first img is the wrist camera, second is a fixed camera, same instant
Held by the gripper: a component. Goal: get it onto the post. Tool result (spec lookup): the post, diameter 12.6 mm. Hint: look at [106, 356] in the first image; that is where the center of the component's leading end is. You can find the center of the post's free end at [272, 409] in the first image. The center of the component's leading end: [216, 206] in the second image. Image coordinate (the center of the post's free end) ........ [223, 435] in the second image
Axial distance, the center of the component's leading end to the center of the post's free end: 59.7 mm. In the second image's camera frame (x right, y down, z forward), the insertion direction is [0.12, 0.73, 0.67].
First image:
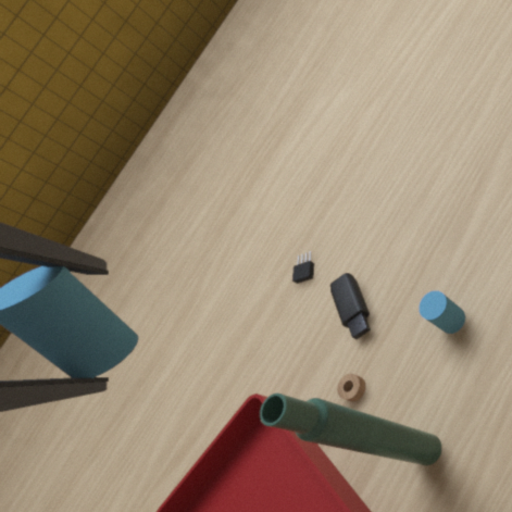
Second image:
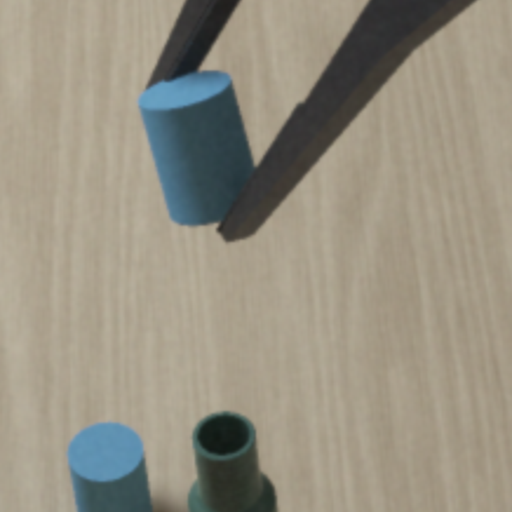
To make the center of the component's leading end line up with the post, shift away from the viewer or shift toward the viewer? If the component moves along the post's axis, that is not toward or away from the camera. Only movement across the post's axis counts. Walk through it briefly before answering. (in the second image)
The second image: leading end at [216, 206], post at [223, 435]
The first image: leading end at [106, 356], post at [272, 409]
Let g be the gap along the axis, d the offset away from the second image's camera, and s the offset to the right in the second image
s ≈ 3.9 mm
In the second image it looks 41.6 mm out along the axis: 0.65 g + 0.76 d = 41.6
In the first image it looks 42.1 mm out along the axis: 0.76 g - 0.16 d - 0.63 s = 42.1
Solving: g = 59.4 mm, d = 3.9 mm
So: Toward
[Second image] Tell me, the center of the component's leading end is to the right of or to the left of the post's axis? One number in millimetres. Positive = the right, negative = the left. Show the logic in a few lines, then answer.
Leading end at [216, 206], post at [223, 435]
Gap along the axis ≈ 59.7 mm
Pushed straight on, it lands at [241, 418]
Its miss has a component of 19.7 px to the right
Scale that way ≈ 5.12 px/mm
Offset = 19.7 / 5.12 = 3.8 mm
So: 3.8
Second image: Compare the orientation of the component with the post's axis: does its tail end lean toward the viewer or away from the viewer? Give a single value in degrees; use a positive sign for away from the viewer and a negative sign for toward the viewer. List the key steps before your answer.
If it were straight, the component would be seen about 45° from end-on
It's seen about 69° from end-on
Its tail end leans 69 - 45 = 24° away from the viewer, so its leading end points toward the viewer
So: 24
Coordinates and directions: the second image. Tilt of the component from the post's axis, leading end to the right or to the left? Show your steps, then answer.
Leading end at [216, 206]
20 mm back along its center line: [189, 106]
If it were straight, that would be at [207, 128]
The difference has a component of 15.3 px to the left
At about 5.53 px/mm, that's 15.3 / 5.53 = 2.8 mm
Its tail end leans asin(2.8 / 20) = 8° that way, so its leading end points to the right
So: Right
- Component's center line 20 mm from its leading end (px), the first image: [36, 297]
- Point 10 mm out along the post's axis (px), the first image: [250, 403]
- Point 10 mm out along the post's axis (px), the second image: [219, 401]
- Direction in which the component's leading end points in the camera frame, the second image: [0.26, 0.92, 0.29]
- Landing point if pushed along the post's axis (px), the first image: [283, 405]
